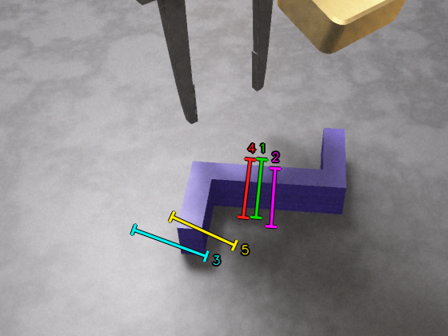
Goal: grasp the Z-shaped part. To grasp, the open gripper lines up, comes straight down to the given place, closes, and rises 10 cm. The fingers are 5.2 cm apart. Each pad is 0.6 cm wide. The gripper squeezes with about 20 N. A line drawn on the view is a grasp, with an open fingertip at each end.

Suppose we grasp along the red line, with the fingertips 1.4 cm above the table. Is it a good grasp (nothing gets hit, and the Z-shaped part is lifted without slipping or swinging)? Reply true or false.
true
